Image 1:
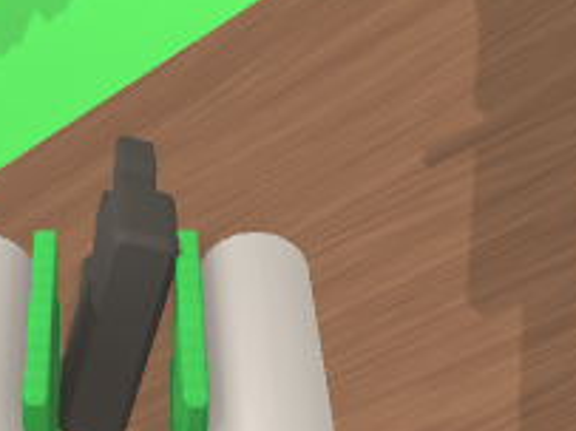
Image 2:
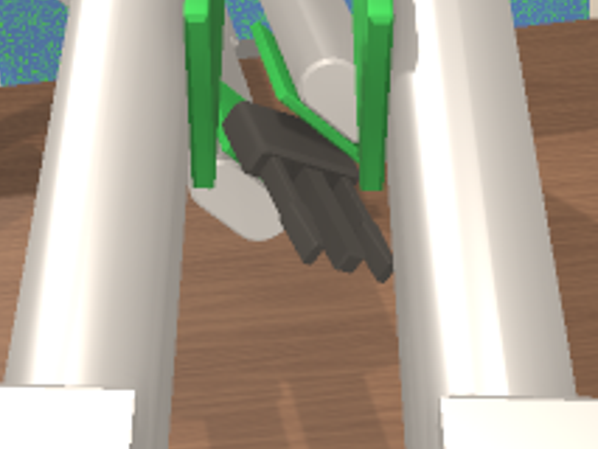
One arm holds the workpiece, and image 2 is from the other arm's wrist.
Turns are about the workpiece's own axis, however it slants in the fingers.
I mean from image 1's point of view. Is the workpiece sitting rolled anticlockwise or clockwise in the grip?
Clockwise
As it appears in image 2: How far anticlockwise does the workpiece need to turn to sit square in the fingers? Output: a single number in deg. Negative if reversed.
-15
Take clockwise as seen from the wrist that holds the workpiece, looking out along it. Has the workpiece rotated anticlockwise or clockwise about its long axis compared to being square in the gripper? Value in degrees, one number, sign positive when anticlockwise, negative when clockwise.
-15
